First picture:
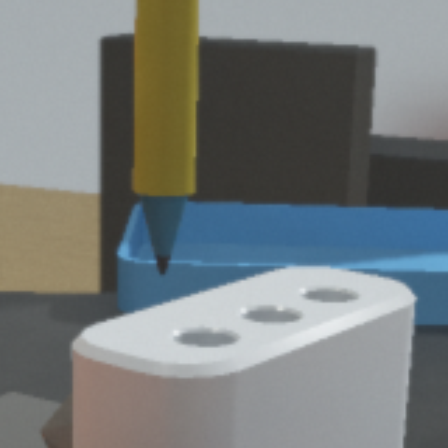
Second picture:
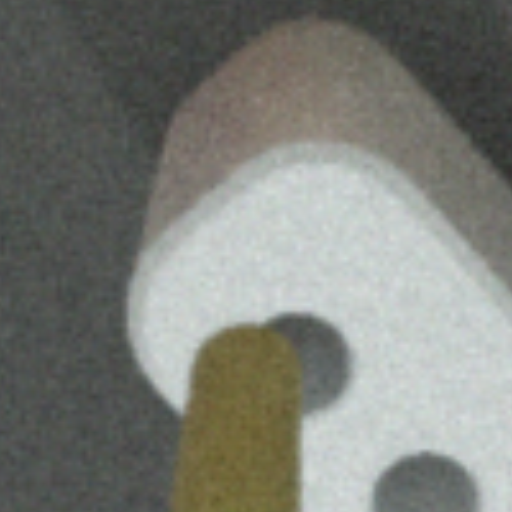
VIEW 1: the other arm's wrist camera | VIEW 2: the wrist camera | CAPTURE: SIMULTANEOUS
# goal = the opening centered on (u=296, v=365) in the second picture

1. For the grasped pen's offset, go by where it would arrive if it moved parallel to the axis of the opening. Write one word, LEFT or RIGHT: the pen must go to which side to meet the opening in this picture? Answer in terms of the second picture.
RIGHT
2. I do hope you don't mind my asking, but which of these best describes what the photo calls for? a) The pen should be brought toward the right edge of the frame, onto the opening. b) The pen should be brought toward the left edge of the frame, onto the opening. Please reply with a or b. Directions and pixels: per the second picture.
a
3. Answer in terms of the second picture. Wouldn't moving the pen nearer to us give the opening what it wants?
No
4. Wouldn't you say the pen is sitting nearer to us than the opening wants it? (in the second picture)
Yes
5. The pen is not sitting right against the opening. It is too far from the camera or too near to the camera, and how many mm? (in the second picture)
Too near to the camera, by 7.5 mm.
